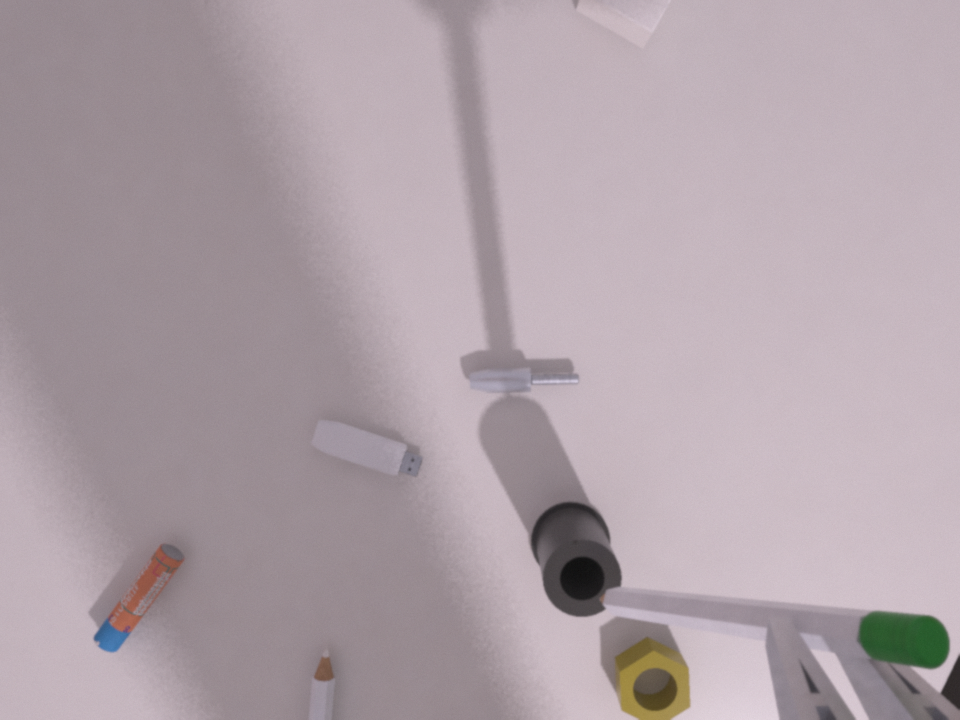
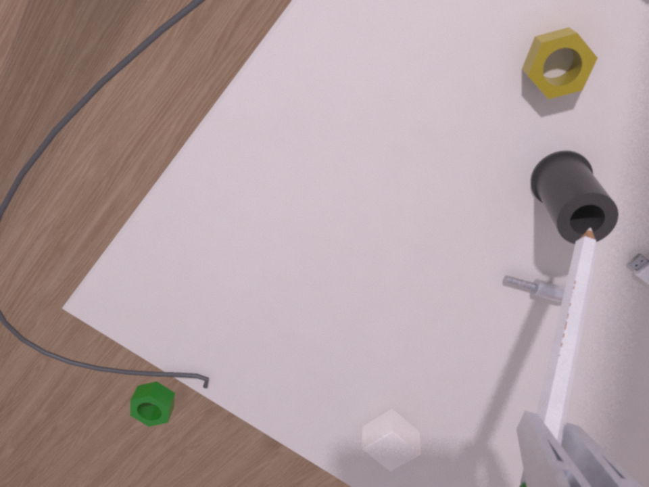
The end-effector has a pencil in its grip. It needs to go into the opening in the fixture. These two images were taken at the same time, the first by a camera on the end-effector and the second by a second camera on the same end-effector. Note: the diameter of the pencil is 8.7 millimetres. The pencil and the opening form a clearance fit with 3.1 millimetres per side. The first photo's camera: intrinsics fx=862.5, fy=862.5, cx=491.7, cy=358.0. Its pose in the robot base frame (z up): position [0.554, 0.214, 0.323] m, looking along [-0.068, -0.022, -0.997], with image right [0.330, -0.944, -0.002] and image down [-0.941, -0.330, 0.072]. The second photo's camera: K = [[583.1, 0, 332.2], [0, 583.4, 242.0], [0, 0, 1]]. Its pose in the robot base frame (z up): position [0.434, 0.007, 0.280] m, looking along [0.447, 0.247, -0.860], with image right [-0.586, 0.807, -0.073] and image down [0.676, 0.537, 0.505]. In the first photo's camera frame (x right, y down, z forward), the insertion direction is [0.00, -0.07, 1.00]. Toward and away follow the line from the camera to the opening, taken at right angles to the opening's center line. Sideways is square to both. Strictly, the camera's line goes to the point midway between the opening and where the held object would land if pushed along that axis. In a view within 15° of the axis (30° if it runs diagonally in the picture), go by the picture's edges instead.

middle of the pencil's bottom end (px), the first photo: x=600, y=599

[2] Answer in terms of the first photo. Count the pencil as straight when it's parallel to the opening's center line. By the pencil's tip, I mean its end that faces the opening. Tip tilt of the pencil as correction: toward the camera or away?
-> As correction, the tip should be tilted 10° toward the camera.
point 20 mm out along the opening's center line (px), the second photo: x=601, y=242
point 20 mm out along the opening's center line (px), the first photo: x=588, y=599

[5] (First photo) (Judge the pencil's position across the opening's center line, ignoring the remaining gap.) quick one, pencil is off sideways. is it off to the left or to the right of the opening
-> to the right

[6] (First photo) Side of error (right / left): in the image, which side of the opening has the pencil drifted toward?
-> Right

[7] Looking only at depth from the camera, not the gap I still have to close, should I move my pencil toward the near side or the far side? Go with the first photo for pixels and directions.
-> Toward the near side.
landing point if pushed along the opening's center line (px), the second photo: x=580, y=213
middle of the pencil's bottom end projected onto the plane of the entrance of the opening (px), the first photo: x=595, y=583
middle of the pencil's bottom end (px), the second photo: x=590, y=228
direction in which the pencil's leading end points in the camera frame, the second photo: [0.42, -0.61, 0.68]
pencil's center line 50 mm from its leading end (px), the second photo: x=573, y=310

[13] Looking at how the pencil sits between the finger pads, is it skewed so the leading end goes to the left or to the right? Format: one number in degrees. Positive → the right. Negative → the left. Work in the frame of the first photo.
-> -17
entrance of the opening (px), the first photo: x=582, y=578

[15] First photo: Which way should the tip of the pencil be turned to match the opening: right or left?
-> Right

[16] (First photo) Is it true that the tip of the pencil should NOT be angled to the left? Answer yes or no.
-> yes
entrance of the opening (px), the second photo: x=587, y=219
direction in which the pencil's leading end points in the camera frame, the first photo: [-0.29, 0.21, 0.94]
